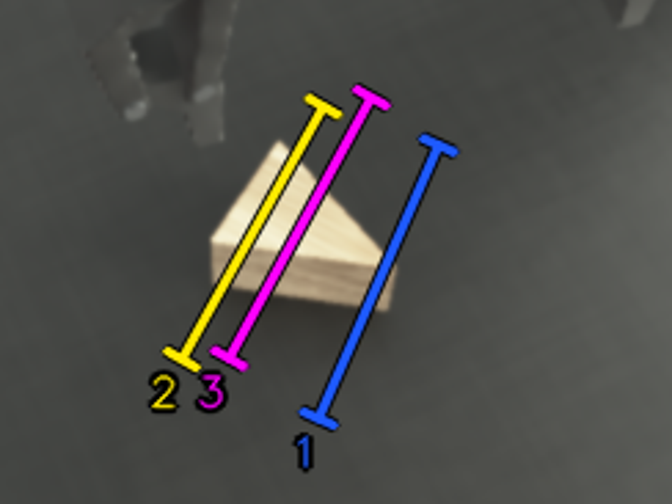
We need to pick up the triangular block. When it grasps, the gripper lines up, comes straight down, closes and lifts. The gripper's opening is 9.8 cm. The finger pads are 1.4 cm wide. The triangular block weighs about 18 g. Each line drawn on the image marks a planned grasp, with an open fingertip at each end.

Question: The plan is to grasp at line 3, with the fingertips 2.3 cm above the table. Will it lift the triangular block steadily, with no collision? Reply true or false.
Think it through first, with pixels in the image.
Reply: Open fingertips: [229, 358] and [371, 97]
Way in: clear.
The fingers overlap it by 0.7 cm from their tips.
Width at the pads: 2.9 cm
Once gripped, the pads press on it about 20° from head-on.
Weight: about 18 g
Center of mass: [293, 238], 0.2 cm horizontally from the middle of where it's gripped
The pads can hold that.
Answer: true
